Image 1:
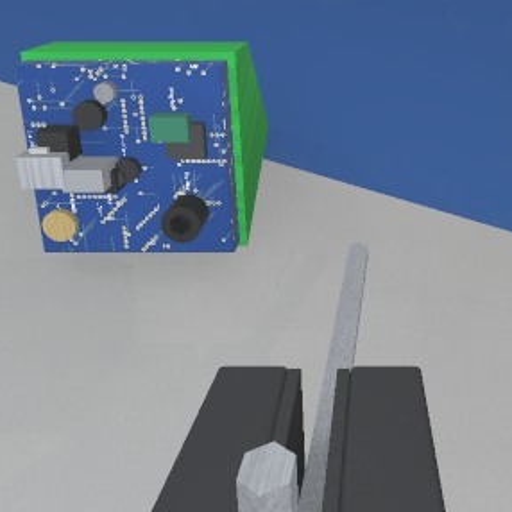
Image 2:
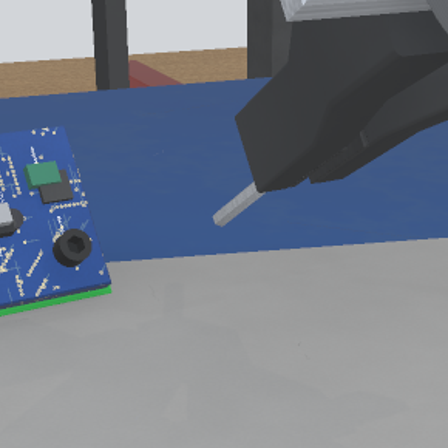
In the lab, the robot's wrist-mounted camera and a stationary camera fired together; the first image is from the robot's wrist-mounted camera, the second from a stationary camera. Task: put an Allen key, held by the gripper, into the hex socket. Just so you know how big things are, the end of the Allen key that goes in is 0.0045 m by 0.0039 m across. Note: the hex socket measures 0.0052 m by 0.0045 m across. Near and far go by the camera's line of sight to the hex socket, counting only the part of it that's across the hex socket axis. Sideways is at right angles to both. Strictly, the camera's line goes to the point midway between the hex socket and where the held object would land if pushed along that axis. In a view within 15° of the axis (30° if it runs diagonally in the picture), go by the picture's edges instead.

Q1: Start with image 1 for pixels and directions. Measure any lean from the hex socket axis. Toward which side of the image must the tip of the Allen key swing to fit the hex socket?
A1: Left
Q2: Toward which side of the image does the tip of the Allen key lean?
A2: Right
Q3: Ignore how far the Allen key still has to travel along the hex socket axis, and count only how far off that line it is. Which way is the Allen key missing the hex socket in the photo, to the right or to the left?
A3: It's missing it to the right.
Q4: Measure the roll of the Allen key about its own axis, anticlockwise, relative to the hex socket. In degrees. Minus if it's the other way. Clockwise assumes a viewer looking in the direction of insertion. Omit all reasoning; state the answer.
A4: 0
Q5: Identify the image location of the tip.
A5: (358, 250)
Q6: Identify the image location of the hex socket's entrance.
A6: (180, 225)
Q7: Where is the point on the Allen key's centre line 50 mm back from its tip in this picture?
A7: (324, 460)
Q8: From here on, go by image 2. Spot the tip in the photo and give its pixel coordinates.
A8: (219, 219)
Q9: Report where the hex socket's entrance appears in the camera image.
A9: (75, 244)
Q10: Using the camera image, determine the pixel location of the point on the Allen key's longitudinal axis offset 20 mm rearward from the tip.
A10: (248, 196)
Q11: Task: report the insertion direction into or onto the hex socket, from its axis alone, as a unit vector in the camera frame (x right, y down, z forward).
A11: [-0.47, 0.19, 0.86]
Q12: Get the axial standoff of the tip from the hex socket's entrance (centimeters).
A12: 0.73 cm
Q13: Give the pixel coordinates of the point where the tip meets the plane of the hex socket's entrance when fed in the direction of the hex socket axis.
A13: (208, 227)
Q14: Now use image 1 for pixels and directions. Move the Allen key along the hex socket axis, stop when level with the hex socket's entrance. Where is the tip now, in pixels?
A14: (360, 233)
